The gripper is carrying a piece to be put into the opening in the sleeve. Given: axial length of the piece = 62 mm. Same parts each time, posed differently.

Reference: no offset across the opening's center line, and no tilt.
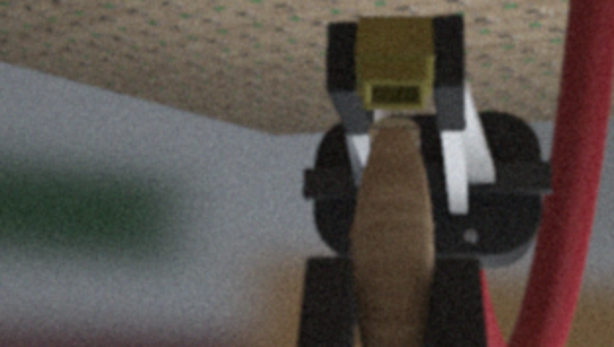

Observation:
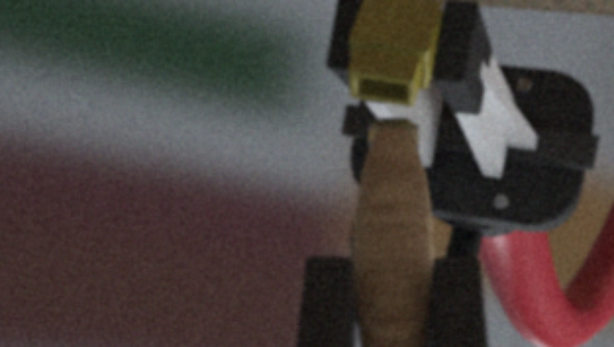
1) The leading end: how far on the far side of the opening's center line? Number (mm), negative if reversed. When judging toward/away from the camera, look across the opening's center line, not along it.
1.9
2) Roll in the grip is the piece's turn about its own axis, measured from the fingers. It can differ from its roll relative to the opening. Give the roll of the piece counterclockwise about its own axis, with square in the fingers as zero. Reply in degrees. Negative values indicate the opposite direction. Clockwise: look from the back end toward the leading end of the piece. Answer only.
0
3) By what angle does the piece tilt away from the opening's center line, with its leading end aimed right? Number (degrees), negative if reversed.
-10
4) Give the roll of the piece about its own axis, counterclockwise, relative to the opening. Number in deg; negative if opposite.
0
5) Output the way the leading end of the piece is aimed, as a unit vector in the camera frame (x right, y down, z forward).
[0.02, -0.77, 0.63]
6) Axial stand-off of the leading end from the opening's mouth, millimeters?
5.6 mm
